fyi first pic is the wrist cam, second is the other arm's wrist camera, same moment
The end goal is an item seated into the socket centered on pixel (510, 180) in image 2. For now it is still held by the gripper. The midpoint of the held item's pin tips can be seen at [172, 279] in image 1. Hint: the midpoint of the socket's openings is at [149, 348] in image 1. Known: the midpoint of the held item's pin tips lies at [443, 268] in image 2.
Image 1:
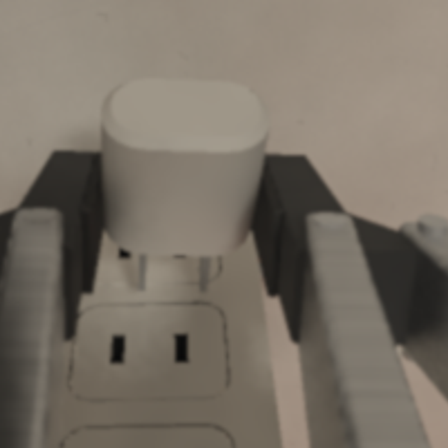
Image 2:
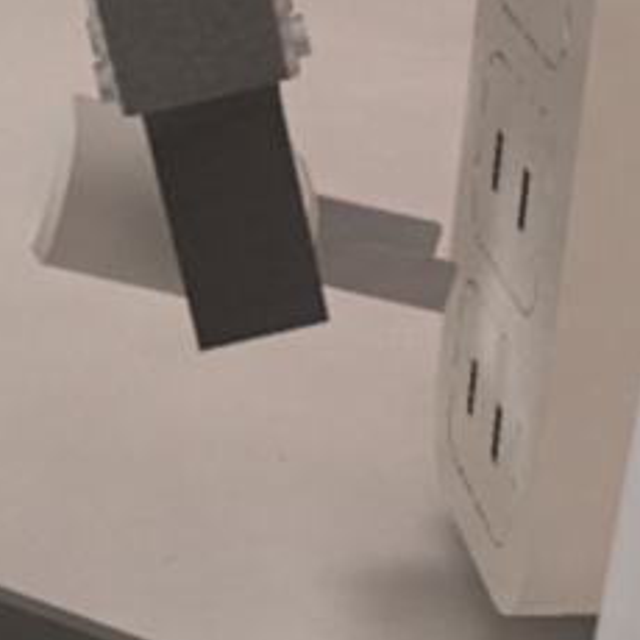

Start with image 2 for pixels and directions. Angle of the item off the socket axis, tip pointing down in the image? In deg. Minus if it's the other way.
12
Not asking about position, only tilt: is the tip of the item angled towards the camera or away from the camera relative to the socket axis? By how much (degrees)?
away, 1°
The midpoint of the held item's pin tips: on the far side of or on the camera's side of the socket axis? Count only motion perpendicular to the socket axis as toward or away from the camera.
far side
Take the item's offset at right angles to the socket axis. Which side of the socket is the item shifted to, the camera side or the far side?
The far side, 9.4 mm.
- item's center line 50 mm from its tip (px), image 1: [186, 108]
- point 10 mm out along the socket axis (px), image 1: [147, 313]
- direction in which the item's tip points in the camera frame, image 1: [-0.05, 0.70, 0.71]
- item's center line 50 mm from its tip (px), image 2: [46, 174]
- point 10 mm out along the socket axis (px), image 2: [427, 179]
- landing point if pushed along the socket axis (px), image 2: [489, 268]
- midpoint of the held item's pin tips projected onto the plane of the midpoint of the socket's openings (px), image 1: [173, 299]
